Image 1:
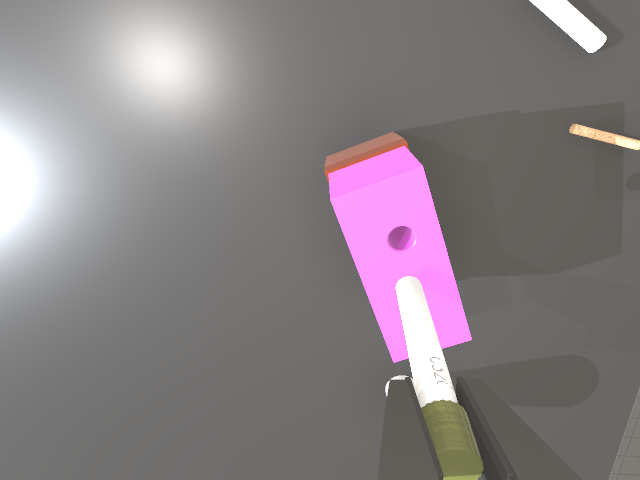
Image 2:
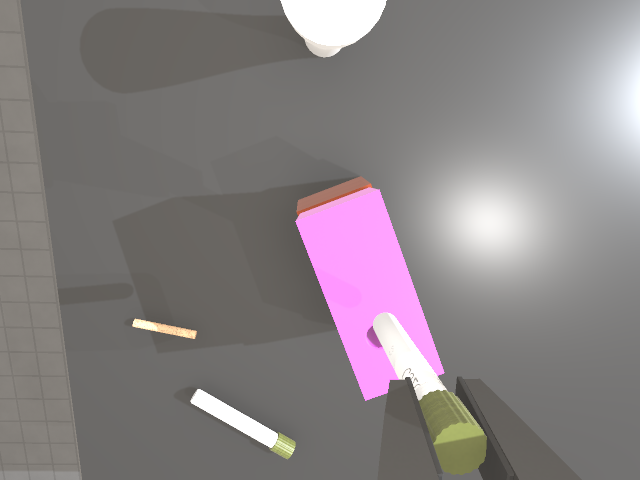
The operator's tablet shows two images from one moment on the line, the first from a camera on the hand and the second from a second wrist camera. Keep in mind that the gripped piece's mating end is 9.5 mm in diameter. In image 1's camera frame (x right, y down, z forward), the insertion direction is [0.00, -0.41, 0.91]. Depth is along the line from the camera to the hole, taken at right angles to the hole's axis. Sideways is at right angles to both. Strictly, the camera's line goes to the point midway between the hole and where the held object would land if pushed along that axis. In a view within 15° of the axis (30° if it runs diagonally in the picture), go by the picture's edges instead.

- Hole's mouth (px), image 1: [401, 239]
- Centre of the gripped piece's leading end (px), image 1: [408, 286]
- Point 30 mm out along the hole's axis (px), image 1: [418, 276]
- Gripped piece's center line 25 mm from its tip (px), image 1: [418, 326]
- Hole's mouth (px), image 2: [378, 336]
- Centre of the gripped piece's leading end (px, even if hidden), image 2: [384, 323]
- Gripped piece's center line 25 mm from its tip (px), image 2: [400, 350]
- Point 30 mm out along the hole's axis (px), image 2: [390, 368]
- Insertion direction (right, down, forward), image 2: [0.00, -0.15, 0.99]
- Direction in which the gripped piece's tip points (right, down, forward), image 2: [-0.06, -0.15, 0.99]
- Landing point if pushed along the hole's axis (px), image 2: [378, 309]
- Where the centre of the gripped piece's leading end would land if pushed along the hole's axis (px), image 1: [400, 265]
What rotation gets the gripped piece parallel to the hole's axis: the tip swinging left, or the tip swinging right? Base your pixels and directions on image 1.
Left
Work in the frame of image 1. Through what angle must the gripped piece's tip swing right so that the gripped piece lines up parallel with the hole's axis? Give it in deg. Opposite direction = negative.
-3
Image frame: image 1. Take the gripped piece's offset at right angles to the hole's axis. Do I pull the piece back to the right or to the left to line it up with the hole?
right
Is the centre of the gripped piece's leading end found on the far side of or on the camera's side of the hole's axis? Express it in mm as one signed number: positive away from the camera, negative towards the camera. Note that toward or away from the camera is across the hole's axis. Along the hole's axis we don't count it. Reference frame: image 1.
11
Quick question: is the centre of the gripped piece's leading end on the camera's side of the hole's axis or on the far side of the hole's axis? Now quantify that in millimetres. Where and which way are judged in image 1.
Far side, 11 mm
